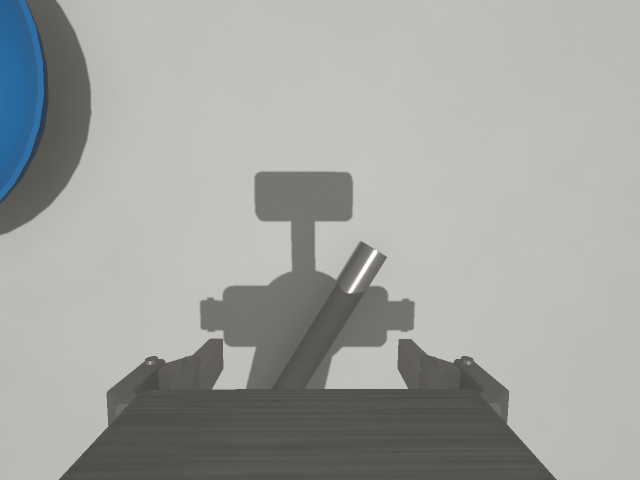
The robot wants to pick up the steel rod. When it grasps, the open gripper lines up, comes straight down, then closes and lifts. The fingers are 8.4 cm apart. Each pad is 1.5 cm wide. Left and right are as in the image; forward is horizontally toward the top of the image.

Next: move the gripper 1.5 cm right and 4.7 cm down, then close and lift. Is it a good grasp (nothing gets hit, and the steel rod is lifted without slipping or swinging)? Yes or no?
No

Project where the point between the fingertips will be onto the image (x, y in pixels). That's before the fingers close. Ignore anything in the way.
(335, 320)

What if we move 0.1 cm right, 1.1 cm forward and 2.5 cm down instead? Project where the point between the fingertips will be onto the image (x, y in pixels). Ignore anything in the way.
(312, 315)

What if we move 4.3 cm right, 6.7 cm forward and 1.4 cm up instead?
(411, 215)

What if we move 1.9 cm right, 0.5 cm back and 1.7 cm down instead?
(346, 349)

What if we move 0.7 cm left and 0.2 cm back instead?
(295, 358)

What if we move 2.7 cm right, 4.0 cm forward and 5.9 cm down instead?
(353, 254)

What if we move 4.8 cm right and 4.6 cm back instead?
(407, 441)

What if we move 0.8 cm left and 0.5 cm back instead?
(294, 363)

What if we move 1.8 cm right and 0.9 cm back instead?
(347, 371)
